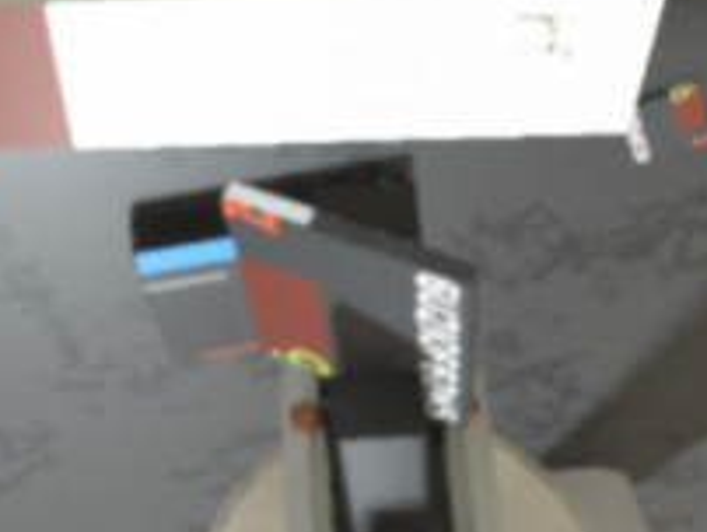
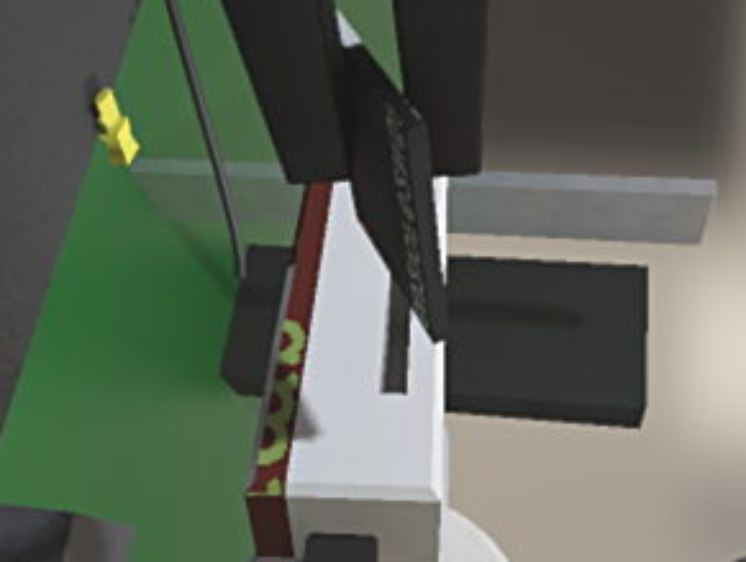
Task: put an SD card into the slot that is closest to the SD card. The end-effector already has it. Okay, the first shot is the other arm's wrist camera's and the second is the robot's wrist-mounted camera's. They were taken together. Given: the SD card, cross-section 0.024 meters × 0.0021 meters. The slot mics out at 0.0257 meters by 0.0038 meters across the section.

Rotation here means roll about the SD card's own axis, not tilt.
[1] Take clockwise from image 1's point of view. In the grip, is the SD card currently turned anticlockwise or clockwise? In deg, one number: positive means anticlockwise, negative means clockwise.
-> -26
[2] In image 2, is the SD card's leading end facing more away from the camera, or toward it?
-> Away
